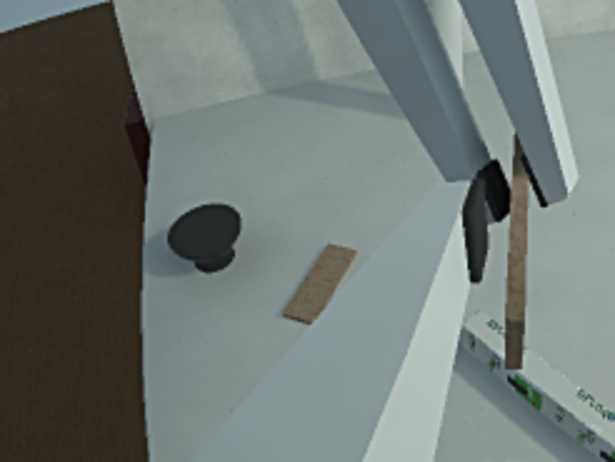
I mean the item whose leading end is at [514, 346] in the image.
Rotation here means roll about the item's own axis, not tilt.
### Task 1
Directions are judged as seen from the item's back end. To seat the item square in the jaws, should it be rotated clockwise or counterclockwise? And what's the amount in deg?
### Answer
30.0 degrees clockwise
